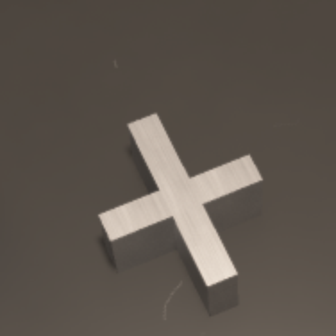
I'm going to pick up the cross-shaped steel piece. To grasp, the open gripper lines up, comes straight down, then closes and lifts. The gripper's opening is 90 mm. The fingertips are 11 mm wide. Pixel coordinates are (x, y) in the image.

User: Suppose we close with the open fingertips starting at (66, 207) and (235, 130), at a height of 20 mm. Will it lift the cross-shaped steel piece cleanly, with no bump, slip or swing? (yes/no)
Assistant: yes
